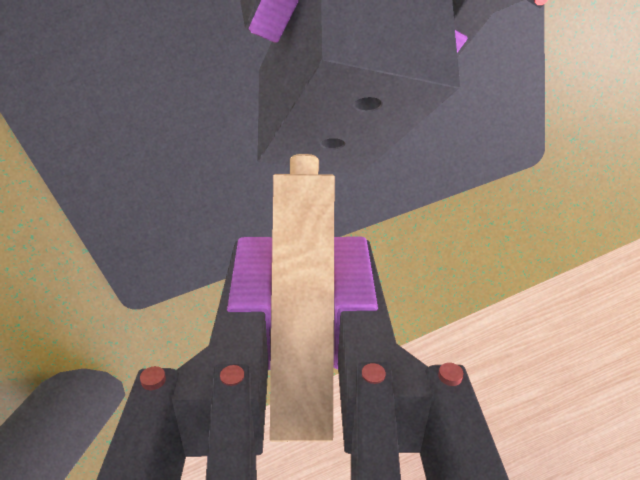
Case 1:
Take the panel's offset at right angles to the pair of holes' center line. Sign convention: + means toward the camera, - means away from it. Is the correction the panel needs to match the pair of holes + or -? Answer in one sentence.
The correction is -.
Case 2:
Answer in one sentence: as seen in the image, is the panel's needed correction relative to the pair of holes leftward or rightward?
Its needed correction is rightward.
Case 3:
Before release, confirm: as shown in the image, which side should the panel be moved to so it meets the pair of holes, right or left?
Right
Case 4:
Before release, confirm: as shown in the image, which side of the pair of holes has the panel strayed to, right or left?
Left
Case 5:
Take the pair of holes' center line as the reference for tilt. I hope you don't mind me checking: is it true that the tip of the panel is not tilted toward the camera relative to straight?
No
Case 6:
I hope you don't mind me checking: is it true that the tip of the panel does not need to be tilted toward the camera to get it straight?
Yes
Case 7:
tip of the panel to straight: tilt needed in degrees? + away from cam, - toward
+10°
